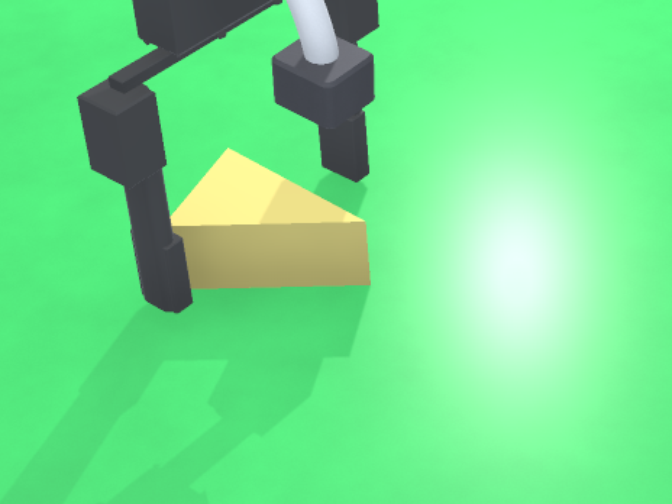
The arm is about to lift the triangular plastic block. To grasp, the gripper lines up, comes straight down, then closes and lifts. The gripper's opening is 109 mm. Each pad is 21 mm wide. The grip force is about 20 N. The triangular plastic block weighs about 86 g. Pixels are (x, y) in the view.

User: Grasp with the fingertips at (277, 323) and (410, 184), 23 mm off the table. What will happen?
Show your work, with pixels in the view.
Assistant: Way in: clear.
The fingers overlap it by 13 mm from their tips.
Width at the pads: 12 mm
Once gripped, the pads press on it about 20° from head-on.
Weight: about 86 g
Center of mass: (255, 229), 47 mm horizontally from the middle of where it's gripped
The pads can hold that.
Answer: It's held firmly, and lifts cleanly.
